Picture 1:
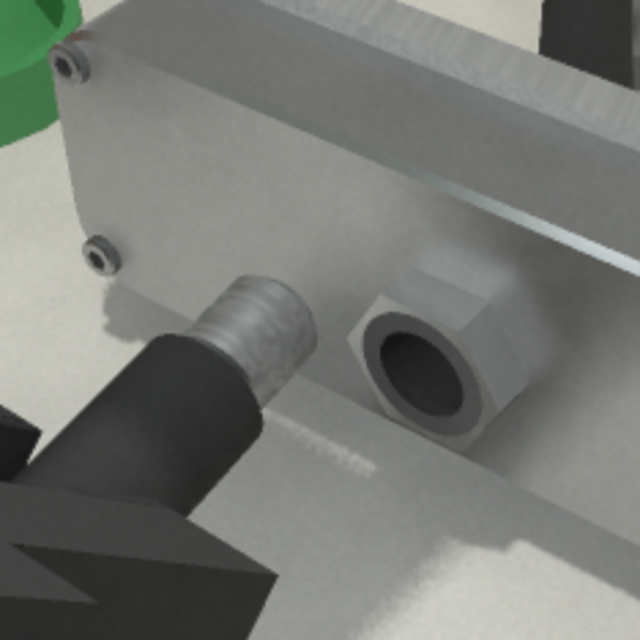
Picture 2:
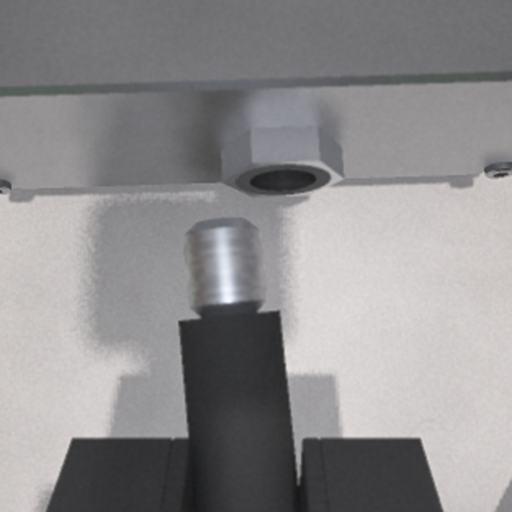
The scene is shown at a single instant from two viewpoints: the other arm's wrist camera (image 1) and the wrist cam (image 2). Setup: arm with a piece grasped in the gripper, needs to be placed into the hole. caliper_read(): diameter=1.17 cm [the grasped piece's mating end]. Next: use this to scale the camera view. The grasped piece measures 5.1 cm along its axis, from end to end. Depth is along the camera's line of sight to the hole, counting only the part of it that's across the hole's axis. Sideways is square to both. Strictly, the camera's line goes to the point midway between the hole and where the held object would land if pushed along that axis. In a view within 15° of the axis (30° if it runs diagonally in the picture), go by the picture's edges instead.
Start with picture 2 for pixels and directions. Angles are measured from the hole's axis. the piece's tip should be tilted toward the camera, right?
no
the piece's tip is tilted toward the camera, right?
yes
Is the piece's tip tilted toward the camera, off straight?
Yes.
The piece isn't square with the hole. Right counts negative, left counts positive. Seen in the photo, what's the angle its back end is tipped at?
-4°
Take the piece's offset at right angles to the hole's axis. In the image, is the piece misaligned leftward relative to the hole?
Yes
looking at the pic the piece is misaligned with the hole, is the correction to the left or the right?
to the right
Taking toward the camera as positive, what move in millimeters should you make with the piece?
-12.7 mm
